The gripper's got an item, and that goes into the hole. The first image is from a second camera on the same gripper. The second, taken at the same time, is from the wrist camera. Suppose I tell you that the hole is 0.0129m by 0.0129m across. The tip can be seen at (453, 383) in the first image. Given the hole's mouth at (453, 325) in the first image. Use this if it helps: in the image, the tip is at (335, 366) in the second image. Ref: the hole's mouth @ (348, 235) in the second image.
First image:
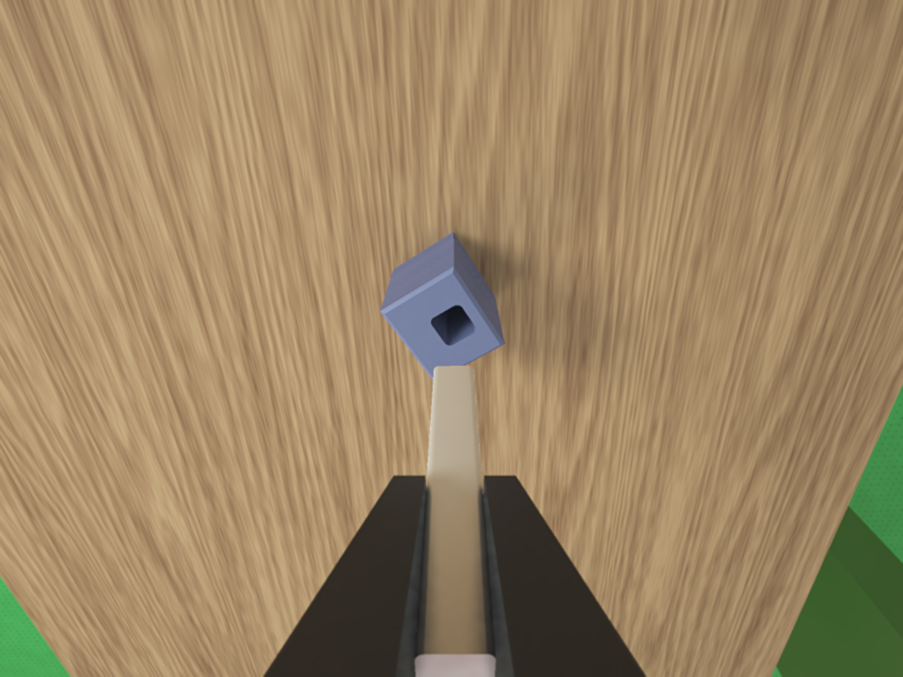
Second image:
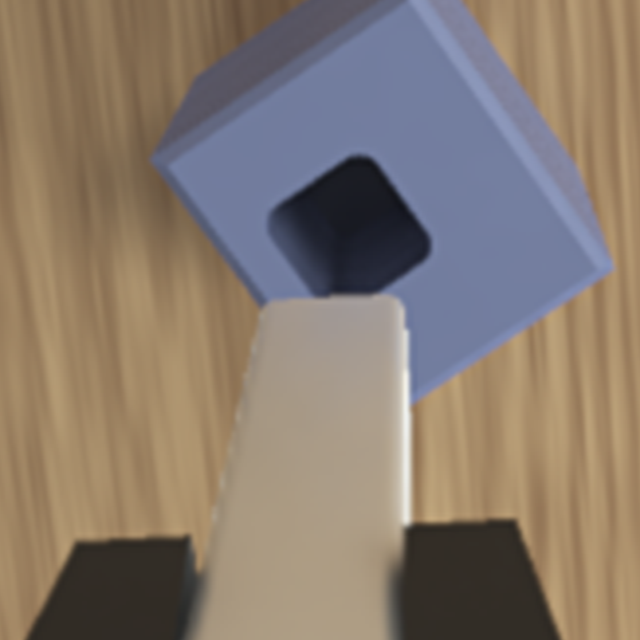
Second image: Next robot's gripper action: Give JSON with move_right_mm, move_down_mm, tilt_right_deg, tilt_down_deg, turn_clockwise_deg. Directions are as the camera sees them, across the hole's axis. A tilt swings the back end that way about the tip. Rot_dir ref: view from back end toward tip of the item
{"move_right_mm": 0.1, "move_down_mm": -0.4, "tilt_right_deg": 0, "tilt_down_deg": 0, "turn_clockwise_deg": -32}
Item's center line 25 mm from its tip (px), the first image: (454, 438)
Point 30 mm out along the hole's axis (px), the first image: (453, 368)
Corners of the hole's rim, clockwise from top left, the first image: (428, 320), (459, 302), (478, 330), (447, 347)
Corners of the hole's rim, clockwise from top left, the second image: (255, 219), (365, 144), (441, 251), (333, 323)
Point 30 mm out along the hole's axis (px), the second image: (339, 327)
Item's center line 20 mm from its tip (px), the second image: (325, 457)
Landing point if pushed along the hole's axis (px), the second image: (348, 239)
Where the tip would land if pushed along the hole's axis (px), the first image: (453, 324)
